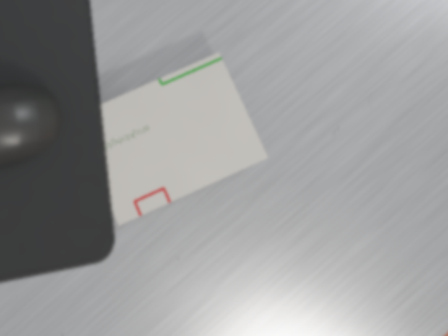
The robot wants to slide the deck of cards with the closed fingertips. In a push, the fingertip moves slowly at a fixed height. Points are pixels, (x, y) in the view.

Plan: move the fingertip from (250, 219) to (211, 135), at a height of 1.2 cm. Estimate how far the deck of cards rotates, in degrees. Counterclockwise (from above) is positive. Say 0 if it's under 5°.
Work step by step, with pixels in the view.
In the view, it goes mostly up.
The center of mass is at (168, 137).
The push's line passes right of the center of mass.
Pushing up, right of the center of mass, turns it counterclockwise.
Answer: 26
